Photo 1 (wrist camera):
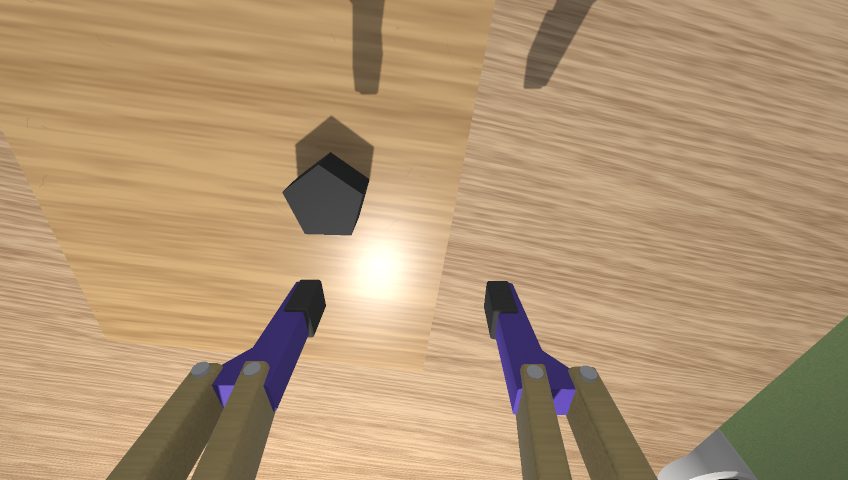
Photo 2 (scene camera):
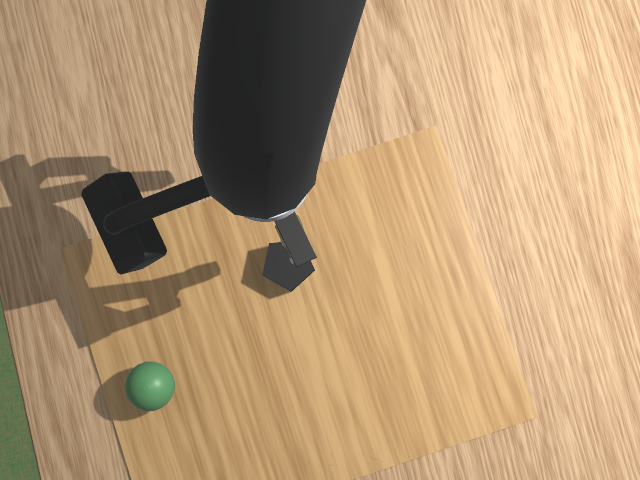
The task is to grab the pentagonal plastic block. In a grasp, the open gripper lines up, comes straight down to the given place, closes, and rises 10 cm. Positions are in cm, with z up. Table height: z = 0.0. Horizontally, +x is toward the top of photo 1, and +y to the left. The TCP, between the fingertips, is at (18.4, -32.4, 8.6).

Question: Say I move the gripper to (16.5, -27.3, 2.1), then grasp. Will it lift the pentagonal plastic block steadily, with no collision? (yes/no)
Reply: no

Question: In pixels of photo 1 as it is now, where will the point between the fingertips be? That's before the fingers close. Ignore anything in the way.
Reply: (330, 249)
